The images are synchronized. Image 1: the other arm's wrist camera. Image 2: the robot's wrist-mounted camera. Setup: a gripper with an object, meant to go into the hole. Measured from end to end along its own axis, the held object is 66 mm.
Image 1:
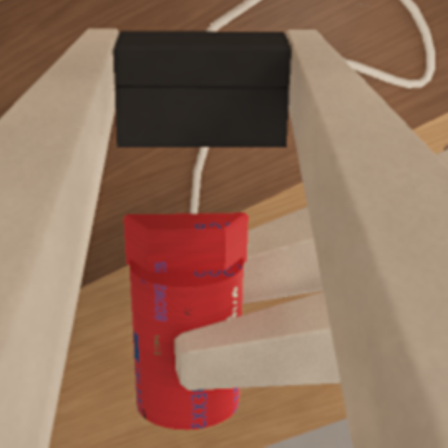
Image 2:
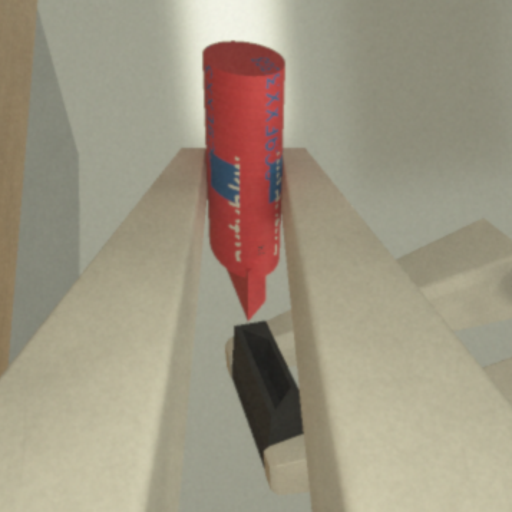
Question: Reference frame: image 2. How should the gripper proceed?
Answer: Swing the object's rear end 3° to the right, pivoting on its tip. Move the object 9 mm to the right and 1 mm toward the viewer. Then slide it straight in.
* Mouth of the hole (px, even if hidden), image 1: (202, 135)
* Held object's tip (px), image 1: (186, 221)
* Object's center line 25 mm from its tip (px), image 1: (186, 295)
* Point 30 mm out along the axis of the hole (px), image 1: (201, 244)
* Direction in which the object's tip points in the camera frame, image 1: [0.01, -0.92, -0.40]
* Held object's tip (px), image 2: (243, 283)
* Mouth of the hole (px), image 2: (268, 363)
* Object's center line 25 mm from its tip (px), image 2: (243, 208)
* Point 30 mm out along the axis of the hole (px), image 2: (275, 284)
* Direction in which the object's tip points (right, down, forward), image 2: [0.00, 0.89, 0.46]
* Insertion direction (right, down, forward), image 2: [-0.05, 0.89, 0.44]
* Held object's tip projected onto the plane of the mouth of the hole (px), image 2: (239, 359)
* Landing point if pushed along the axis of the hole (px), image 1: (185, 120)
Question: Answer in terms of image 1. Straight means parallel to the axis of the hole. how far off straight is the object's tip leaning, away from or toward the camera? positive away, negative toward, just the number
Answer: -3°
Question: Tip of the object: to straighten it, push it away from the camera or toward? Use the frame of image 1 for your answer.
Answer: Away
